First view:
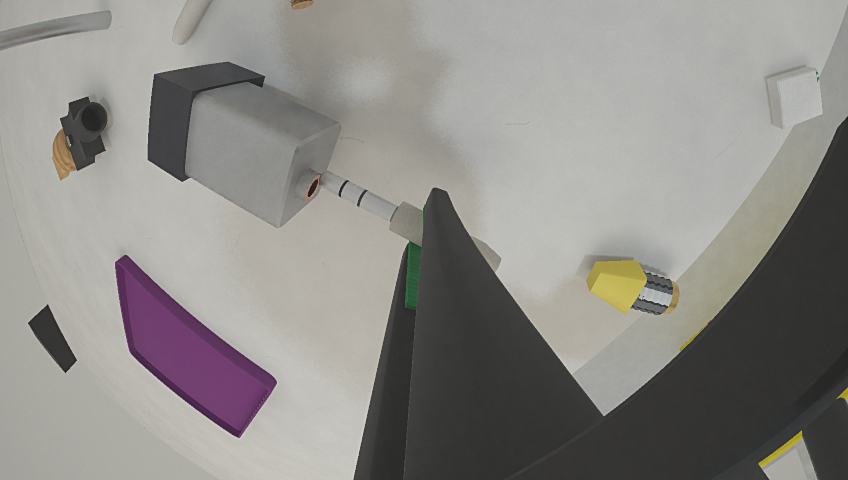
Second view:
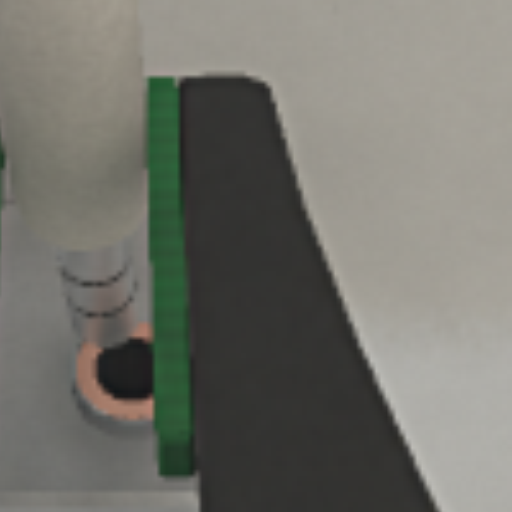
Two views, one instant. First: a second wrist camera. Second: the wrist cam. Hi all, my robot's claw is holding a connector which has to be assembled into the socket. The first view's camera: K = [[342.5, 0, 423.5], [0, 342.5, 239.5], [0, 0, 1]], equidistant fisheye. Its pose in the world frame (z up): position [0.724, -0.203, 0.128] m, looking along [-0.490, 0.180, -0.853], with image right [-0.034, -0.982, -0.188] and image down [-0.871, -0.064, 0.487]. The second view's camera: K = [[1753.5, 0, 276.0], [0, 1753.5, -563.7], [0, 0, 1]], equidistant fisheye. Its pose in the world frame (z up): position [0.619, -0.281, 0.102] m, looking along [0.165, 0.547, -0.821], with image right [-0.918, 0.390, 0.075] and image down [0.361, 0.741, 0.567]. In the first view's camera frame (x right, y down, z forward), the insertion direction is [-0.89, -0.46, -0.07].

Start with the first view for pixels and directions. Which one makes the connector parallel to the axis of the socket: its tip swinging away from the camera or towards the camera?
Towards
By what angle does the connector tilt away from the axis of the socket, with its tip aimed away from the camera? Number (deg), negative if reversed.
6.7
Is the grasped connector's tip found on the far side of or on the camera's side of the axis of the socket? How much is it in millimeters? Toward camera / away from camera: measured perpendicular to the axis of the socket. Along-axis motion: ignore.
Far side, 3.2 mm
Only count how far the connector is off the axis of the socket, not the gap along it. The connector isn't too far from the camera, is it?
Yes, it is.
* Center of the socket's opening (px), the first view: (312, 188)
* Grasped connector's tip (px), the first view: (322, 177)
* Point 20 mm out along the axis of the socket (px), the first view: (363, 214)
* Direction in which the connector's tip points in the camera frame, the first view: [-0.89, -0.46, 0.05]
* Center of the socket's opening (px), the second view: (132, 369)
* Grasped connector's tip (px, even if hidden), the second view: (105, 320)
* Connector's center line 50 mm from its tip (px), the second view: (64, 69)
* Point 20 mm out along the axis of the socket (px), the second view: (135, 271)
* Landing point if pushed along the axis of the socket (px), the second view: (105, 321)
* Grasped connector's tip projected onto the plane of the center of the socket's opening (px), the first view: (321, 177)
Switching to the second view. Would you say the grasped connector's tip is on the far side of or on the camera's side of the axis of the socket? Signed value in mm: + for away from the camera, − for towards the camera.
5.0
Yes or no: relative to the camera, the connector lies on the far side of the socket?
Yes
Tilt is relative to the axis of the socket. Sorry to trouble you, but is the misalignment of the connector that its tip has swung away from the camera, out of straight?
Yes
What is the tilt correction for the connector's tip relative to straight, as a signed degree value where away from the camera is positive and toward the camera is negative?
-5.9°
